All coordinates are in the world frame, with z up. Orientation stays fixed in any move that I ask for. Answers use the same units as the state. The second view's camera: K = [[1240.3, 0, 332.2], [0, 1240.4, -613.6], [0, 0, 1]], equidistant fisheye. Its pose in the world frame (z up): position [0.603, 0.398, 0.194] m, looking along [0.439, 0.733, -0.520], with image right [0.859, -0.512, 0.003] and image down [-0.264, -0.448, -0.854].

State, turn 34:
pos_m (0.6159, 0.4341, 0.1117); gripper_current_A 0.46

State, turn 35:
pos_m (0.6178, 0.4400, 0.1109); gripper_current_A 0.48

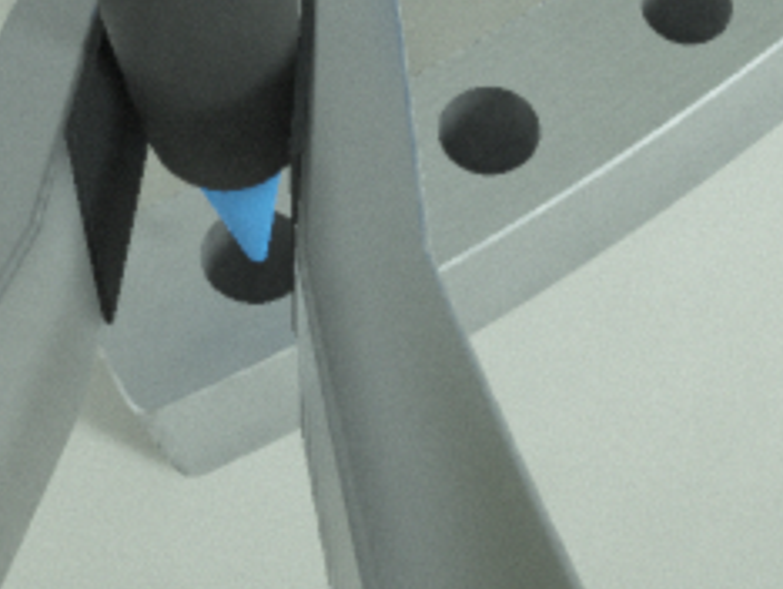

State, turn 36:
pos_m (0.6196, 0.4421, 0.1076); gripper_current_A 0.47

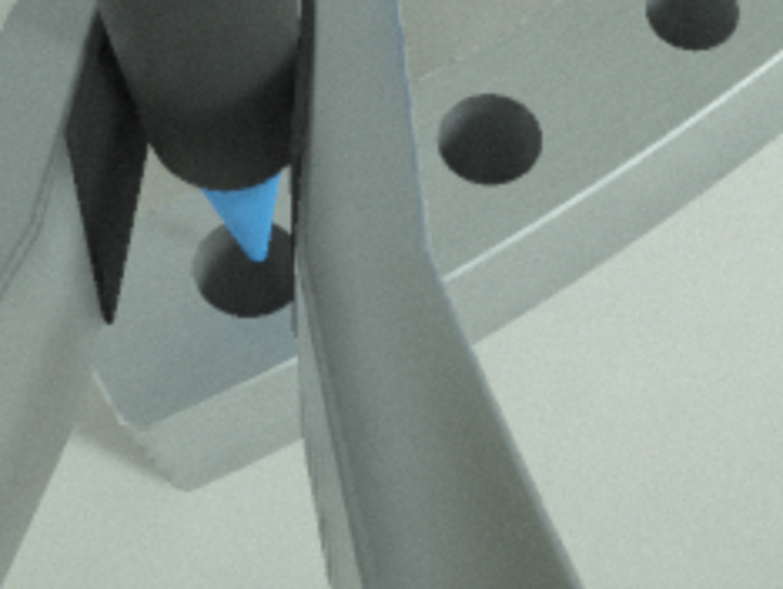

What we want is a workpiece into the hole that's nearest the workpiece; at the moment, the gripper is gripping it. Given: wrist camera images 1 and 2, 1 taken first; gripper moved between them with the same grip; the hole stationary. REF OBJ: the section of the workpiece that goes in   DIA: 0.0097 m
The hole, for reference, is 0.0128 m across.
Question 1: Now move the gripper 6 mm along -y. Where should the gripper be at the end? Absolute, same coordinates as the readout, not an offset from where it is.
(0.6196, 0.4361, 0.1076)
